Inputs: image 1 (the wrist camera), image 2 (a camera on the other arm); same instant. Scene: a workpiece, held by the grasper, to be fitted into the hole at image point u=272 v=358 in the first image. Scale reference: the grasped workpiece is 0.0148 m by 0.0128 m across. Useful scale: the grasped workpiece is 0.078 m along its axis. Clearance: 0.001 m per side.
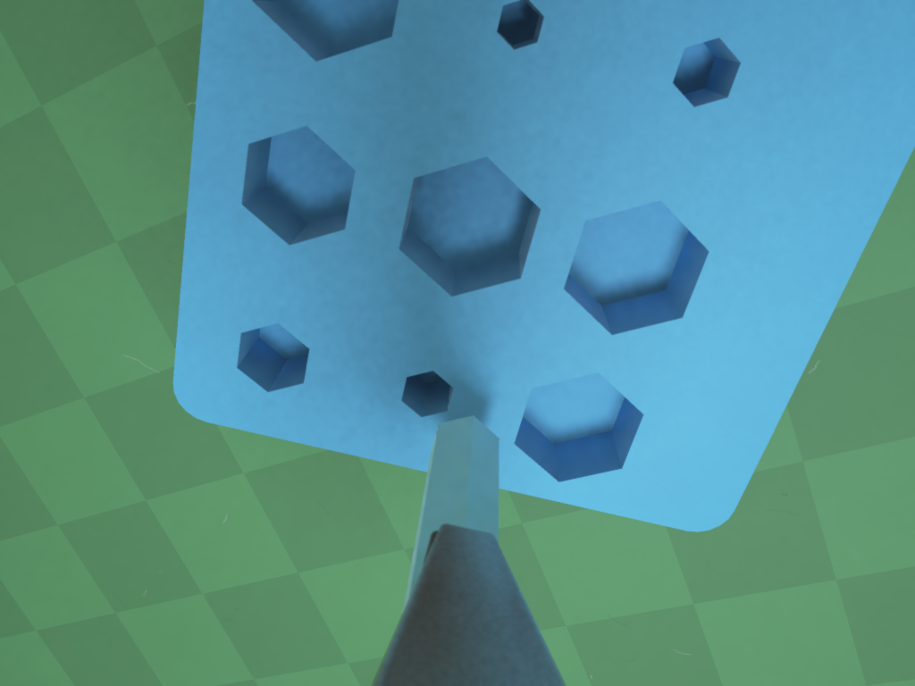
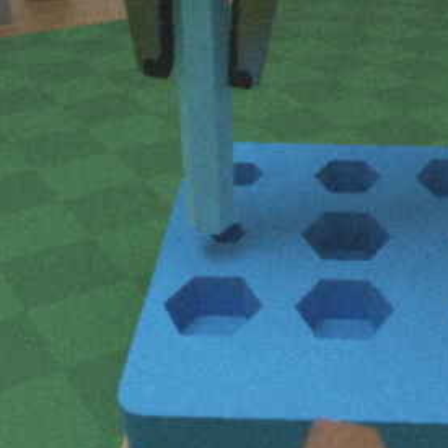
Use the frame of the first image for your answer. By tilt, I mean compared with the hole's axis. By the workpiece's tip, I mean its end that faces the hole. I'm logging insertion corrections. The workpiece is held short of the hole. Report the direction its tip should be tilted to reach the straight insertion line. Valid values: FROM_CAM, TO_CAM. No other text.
TO_CAM
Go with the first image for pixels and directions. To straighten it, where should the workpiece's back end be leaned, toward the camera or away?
It should be leaned away from the camera.
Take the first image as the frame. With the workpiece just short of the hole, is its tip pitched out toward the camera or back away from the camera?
Back away from the camera
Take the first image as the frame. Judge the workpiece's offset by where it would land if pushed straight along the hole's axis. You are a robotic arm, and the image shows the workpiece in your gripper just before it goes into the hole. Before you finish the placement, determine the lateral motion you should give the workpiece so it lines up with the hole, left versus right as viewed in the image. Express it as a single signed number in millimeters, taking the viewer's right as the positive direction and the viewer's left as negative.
-44.1 mm
